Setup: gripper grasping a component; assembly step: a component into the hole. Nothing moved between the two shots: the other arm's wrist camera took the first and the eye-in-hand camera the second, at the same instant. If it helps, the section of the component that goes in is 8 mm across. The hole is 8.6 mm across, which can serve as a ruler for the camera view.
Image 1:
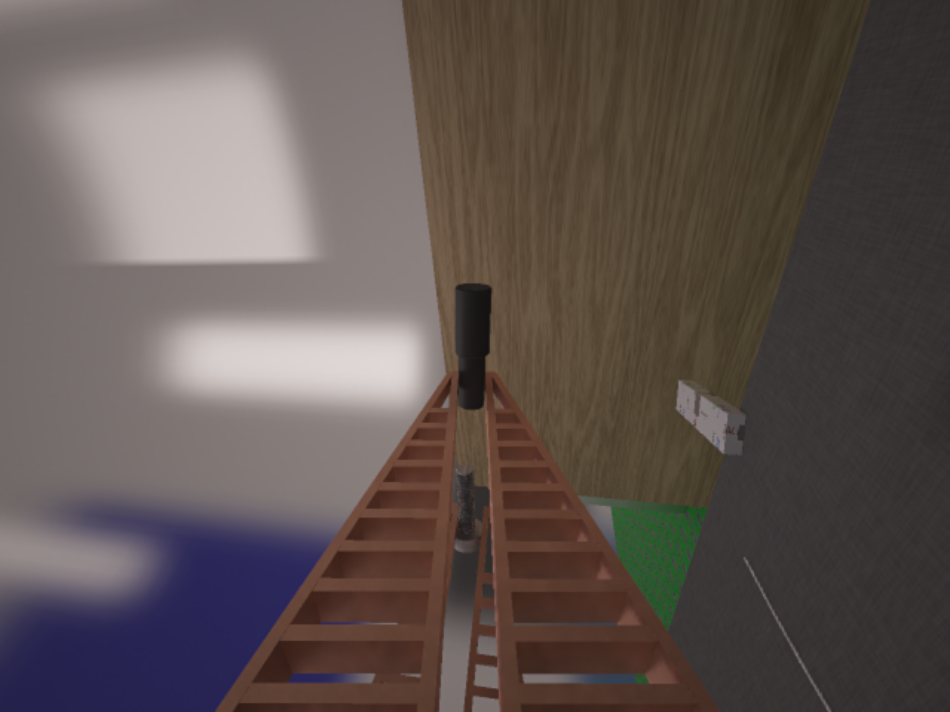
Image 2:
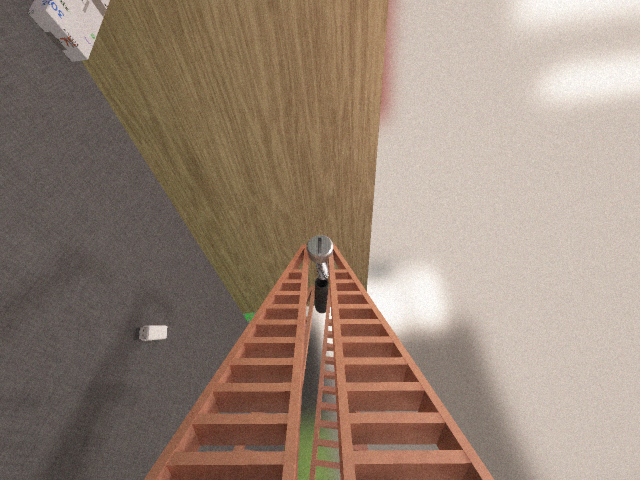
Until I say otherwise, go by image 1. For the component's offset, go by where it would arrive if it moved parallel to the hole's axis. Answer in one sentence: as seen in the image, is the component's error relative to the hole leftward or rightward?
Its error is leftward.

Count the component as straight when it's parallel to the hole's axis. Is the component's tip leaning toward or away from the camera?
It's leaning away from the camera.

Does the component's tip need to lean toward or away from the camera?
It needs to lean toward the camera.

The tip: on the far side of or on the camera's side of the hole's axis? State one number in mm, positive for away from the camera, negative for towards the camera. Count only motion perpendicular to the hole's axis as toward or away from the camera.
-7.9

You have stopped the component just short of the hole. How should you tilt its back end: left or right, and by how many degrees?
Left, 2.3°
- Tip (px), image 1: (465, 469)
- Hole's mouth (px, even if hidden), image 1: (471, 403)
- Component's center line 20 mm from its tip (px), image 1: (466, 506)
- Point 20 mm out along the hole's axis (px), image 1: (470, 442)
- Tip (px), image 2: (323, 274)
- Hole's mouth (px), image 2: (321, 282)
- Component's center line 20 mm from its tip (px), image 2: (321, 261)
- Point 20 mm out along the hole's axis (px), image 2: (321, 270)
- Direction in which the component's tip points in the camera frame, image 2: [0.06, 0.53, 0.85]
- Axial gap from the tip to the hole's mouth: 28.2 mm
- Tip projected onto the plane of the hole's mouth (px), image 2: (323, 291)
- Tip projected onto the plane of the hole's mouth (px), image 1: (465, 413)

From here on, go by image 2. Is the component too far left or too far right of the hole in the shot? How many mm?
Right, 1.3 mm
